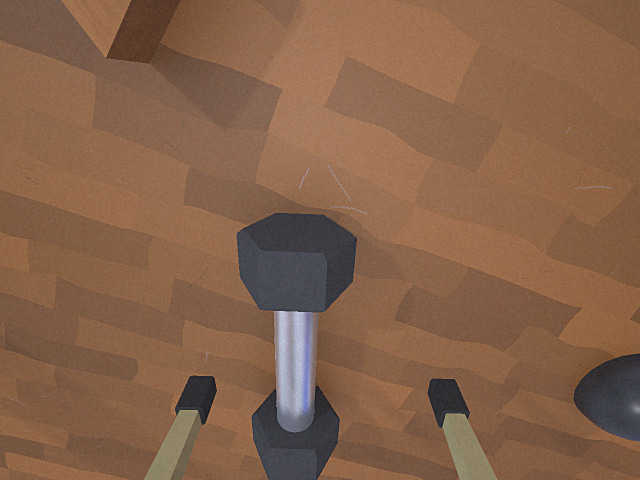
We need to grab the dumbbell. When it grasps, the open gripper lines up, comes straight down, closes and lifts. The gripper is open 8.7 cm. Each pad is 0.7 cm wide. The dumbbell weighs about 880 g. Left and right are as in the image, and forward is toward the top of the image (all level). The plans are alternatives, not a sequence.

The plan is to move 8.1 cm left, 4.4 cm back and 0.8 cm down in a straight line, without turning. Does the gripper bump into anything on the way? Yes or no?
No

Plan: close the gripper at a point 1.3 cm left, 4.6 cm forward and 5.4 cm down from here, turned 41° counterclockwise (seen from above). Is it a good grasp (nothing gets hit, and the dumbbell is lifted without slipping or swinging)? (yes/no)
no

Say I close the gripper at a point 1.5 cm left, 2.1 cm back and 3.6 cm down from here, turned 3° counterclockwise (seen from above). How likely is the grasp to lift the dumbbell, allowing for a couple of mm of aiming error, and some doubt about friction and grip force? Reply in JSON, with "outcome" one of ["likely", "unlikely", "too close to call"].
{"outcome": "unlikely"}

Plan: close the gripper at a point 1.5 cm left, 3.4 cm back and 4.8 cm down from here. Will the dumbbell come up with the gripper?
Yes
